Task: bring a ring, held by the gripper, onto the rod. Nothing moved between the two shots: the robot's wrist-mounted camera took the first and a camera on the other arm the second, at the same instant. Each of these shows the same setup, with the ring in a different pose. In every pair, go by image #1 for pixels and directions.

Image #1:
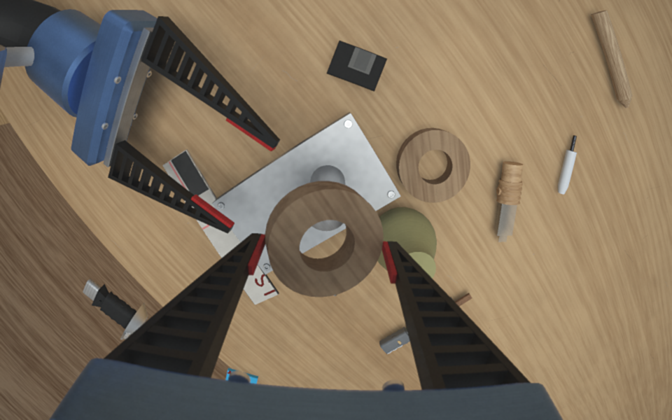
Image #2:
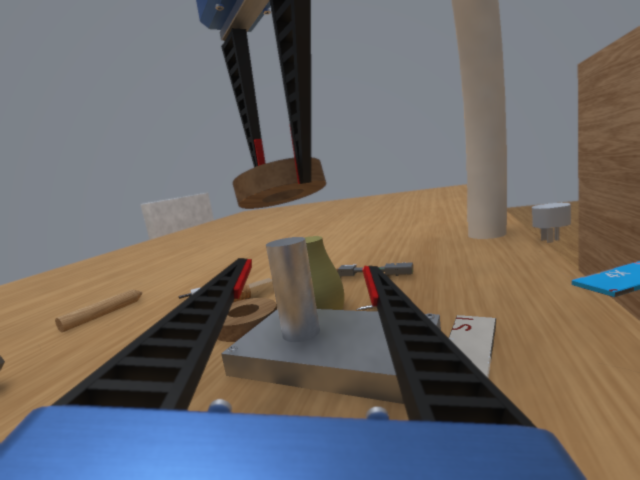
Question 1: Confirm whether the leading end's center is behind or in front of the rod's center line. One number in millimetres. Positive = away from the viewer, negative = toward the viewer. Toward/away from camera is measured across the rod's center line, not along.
+2.9
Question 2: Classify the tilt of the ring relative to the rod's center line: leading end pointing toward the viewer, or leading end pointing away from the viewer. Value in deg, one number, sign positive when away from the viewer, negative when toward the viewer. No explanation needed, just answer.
0
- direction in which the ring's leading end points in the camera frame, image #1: [-0.27, -0.35, 0.90]

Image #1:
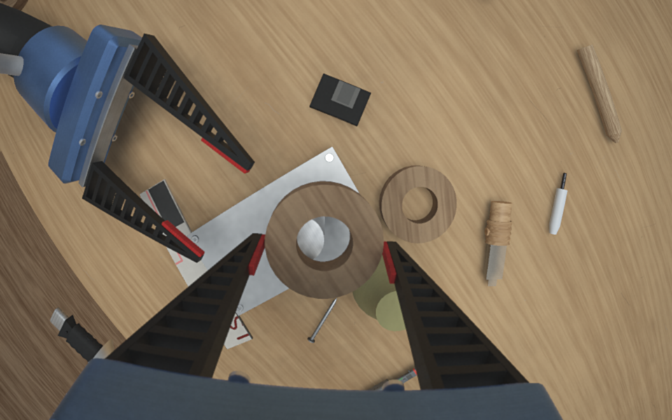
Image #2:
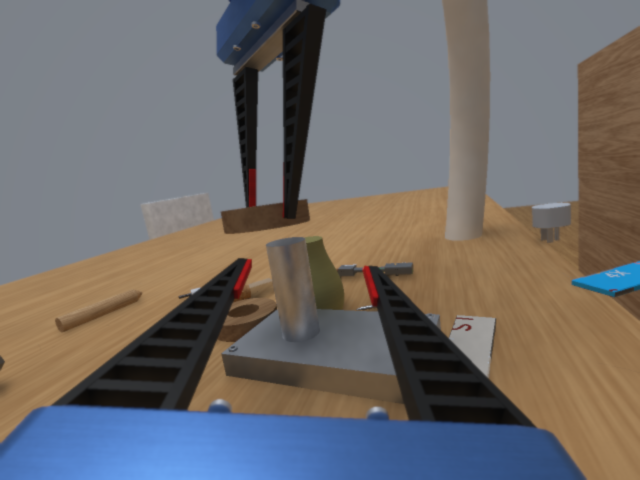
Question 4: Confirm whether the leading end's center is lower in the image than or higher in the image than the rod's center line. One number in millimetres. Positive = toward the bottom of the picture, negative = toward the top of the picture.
-4.3
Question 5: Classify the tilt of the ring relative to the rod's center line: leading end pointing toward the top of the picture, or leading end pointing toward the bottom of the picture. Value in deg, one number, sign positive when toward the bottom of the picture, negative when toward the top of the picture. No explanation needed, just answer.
-3
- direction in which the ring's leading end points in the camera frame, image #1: [-0.08, -0.21, 0.97]
